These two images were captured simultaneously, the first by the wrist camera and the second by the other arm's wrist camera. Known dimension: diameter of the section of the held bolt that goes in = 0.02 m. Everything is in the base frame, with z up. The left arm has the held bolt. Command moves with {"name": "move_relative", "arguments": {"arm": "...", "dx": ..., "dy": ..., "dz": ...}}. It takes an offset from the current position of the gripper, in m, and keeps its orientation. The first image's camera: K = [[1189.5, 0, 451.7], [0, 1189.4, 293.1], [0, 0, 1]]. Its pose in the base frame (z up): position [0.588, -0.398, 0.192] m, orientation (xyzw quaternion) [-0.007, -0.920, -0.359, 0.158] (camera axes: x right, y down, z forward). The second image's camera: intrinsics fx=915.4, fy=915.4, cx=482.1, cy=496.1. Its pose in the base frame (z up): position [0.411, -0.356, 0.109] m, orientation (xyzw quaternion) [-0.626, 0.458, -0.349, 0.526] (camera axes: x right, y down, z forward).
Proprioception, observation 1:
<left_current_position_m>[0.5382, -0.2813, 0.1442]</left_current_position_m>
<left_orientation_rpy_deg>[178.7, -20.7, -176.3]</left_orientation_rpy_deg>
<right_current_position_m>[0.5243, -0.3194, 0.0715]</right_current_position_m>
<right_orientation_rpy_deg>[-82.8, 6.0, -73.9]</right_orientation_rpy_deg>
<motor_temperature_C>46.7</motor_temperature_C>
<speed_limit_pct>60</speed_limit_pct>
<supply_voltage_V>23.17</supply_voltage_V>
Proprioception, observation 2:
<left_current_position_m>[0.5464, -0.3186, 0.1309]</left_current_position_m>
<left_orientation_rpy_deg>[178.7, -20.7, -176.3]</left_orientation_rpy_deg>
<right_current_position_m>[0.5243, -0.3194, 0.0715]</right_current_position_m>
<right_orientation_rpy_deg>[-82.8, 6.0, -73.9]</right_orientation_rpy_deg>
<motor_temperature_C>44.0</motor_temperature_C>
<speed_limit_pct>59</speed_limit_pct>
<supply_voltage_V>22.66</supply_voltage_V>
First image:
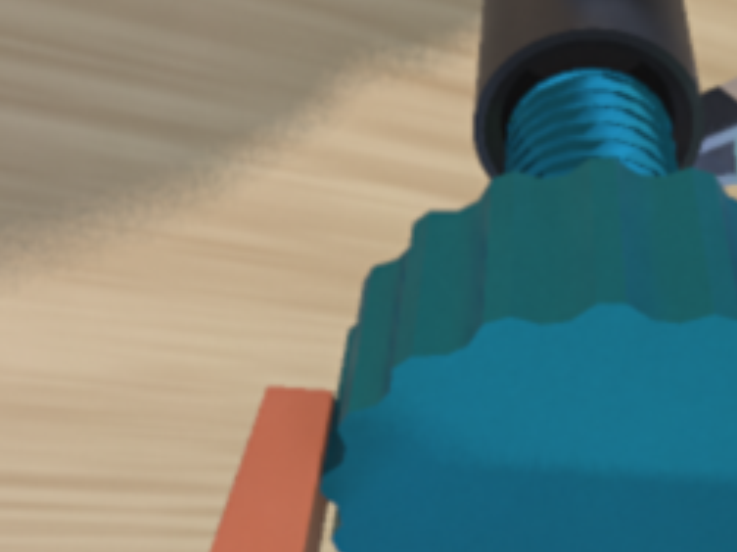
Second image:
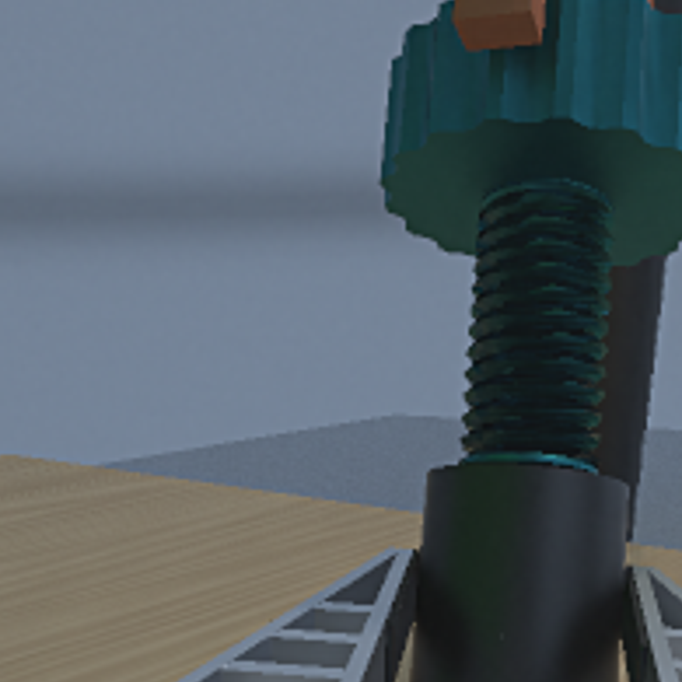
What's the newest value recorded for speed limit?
59%
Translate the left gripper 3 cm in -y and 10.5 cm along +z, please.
{"name": "move_relative", "arguments": {"arm": "left", "dx": 0.0000, "dy": -0.0300, "dz": 0.1050}}
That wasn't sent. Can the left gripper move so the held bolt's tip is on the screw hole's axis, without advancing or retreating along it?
{"name": "move_relative", "arguments": {"arm": "left", "dx": 0.0000, "dy": 0.0000, "dz": 0.0000}}
